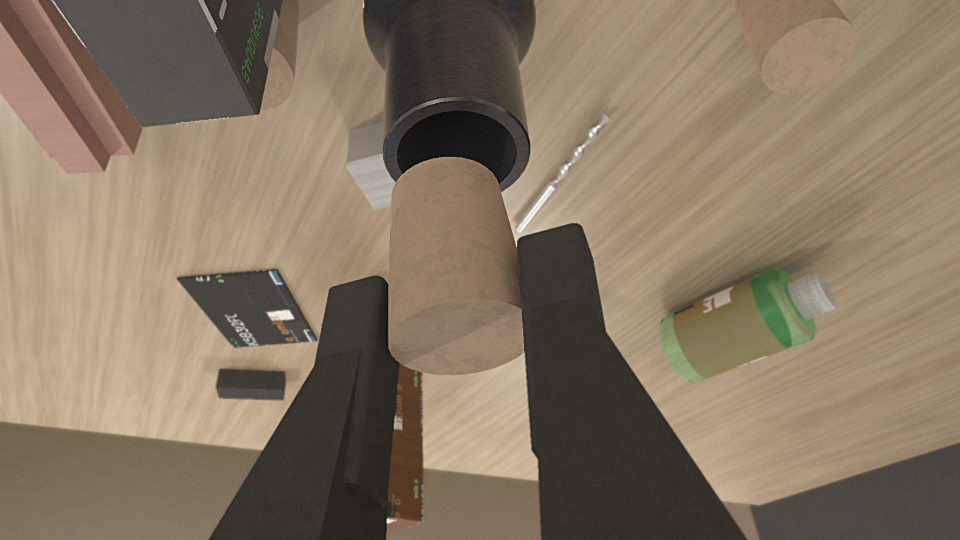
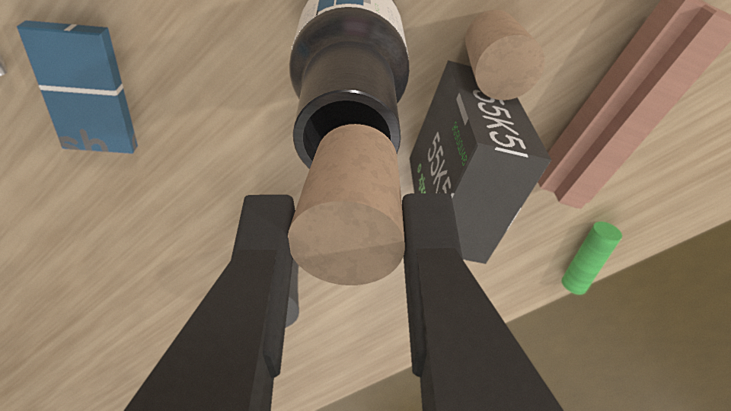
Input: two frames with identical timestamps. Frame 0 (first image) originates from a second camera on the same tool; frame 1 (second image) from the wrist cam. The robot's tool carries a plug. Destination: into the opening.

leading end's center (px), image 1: [445, 196]
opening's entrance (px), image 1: [457, 157]
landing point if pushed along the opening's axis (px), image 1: [444, 161]
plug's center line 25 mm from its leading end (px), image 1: [461, 321]

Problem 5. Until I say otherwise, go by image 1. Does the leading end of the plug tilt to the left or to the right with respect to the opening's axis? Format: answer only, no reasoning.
left

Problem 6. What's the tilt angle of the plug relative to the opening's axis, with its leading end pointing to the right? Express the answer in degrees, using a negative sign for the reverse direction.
-4
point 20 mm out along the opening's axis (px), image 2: [345, 191]
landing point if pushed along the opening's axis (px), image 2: [356, 140]
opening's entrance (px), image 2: [346, 140]
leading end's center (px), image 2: [356, 159]

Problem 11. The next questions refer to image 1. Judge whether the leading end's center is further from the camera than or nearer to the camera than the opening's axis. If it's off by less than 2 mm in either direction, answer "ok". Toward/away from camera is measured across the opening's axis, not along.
ok

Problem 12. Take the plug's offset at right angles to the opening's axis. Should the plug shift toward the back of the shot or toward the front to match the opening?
Toward the front
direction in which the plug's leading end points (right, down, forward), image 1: [-0.11, -0.81, 0.57]
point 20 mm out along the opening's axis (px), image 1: [461, 247]
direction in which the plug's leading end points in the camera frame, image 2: [0.07, -0.65, 0.76]

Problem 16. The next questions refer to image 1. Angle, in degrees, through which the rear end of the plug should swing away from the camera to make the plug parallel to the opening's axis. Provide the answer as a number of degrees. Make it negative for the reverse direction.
1
